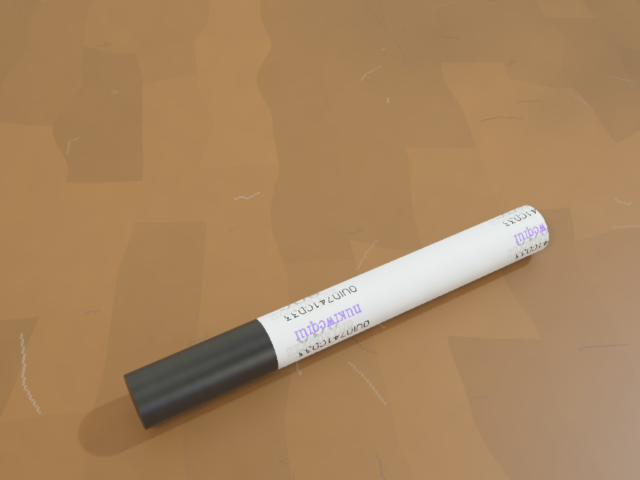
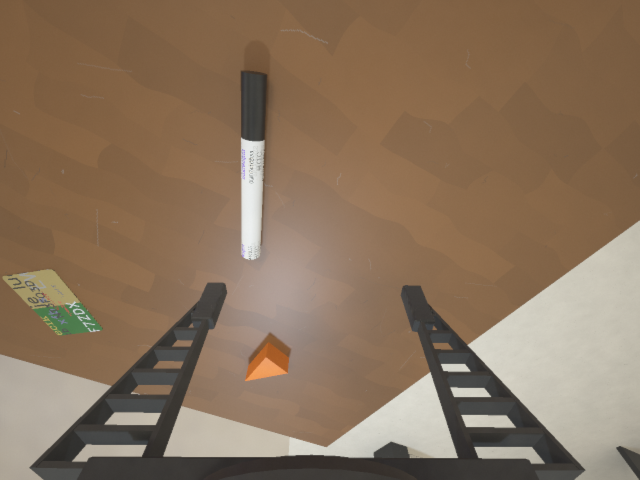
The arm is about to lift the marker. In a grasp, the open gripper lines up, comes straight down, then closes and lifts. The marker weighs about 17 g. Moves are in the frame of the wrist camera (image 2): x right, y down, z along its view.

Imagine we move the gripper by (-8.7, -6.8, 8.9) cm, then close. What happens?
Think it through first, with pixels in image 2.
Open fingertips: (147, 178) and (253, 180)
Their height above the table: 0.6 cm
Way in: a finger hits the marker at (251, 182).
Answer: A finger hits the marker on the way in.

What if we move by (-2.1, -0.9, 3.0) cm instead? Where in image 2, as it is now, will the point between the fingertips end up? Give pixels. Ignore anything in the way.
(276, 264)

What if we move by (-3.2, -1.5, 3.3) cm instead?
(258, 253)

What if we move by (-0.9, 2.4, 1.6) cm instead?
(297, 330)

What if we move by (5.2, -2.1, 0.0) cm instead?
(427, 243)
